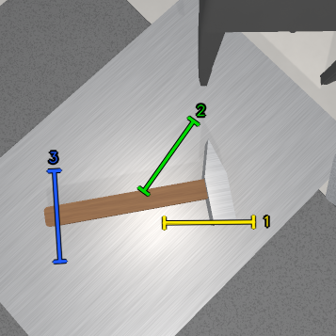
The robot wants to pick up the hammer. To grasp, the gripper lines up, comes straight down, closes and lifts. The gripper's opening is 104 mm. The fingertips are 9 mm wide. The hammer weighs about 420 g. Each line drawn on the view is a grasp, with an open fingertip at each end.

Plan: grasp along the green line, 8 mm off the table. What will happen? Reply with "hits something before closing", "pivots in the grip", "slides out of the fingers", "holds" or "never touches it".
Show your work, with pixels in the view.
Open fingertips: (143, 191) and (193, 121)
Way in: a finger hits the hammer at (142, 189).
Answer: hits something before closing
